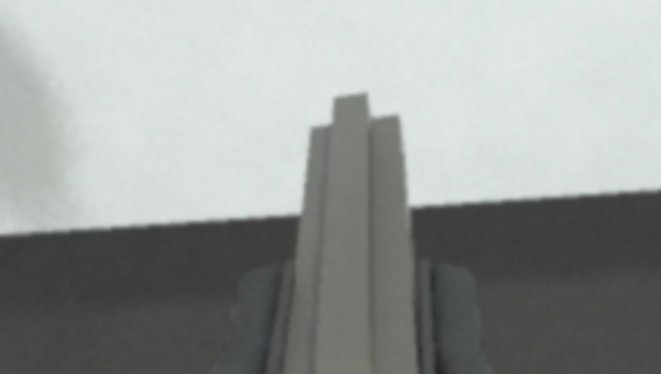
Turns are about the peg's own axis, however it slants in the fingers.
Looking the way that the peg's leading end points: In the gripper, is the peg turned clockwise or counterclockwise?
counterclockwise

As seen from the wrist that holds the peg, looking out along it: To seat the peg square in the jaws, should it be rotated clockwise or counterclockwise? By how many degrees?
clockwise, 8°
